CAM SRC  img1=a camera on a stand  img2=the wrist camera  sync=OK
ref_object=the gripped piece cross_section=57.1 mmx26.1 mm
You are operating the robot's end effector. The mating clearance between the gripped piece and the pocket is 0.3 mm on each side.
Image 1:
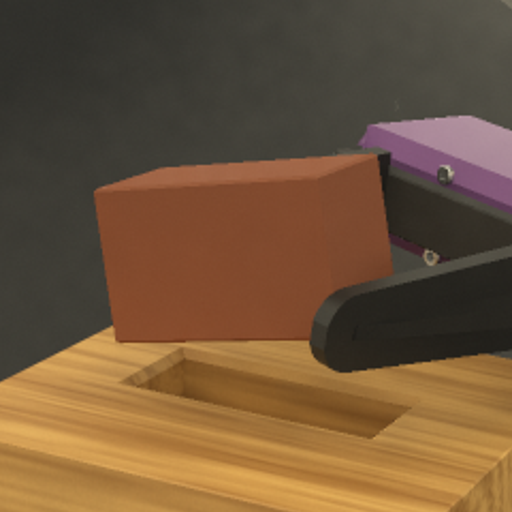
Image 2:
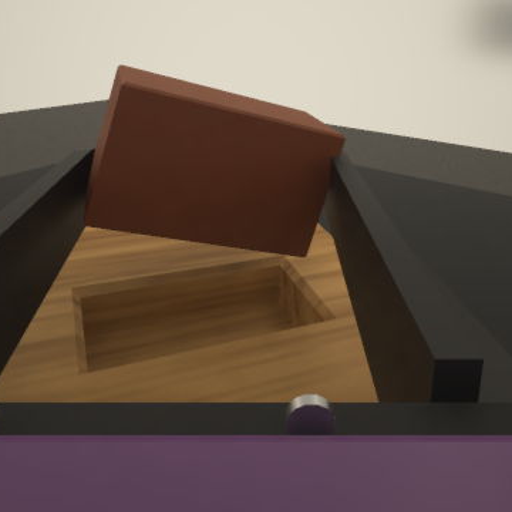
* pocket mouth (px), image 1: (271, 390)
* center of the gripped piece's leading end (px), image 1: (256, 326)
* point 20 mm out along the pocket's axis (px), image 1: (277, 304)
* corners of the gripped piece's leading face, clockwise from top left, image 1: (120, 343), (183, 315), (394, 310), (338, 339)
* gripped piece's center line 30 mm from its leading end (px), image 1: (237, 191)
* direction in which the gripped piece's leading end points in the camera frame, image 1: [0.14, 0.99, 0.06]
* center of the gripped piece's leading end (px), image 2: (193, 220)
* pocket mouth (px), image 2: (202, 302)
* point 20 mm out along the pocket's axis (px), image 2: (206, 231)
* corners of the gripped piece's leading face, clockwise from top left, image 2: (88, 184), (271, 216), (302, 257), (86, 226)
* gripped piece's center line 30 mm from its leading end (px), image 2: (225, 115)
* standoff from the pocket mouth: 17.7 mm
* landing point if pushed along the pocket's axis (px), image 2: (190, 279)
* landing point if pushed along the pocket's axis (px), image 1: (251, 404)
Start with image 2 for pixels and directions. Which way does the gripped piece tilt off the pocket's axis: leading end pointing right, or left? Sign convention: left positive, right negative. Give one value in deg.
12.7
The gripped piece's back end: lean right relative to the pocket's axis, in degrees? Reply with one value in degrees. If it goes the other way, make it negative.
12.7
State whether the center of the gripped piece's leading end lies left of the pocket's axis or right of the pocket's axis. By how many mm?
left, 3.5 mm
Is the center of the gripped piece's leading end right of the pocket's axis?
no
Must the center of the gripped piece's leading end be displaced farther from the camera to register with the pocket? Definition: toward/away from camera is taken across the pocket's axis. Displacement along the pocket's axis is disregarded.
no
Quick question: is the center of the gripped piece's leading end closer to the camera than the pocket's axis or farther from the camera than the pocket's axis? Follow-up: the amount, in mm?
farther, 10.1 mm
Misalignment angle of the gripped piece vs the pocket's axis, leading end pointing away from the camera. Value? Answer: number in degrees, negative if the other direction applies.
-3.9
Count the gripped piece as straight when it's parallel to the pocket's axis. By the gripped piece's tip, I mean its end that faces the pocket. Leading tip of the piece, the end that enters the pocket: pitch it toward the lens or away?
Away
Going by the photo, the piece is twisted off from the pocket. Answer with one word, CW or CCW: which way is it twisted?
CW
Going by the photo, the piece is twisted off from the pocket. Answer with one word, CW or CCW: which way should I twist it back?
CCW
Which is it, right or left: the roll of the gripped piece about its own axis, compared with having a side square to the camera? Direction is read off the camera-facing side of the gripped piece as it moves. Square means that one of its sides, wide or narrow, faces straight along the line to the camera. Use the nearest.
right
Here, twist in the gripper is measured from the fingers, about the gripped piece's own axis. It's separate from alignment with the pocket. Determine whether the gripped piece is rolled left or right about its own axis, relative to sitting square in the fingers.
right
